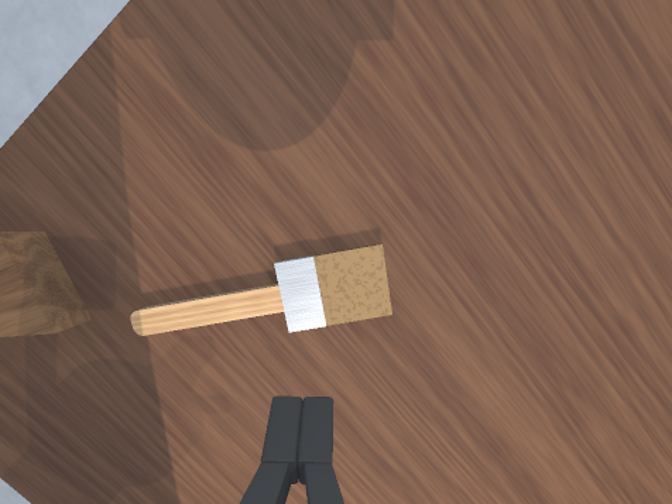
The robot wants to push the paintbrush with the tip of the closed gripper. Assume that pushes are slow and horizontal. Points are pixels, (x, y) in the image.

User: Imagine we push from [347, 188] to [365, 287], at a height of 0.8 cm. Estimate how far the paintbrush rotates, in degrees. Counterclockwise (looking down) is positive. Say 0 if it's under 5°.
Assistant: -20
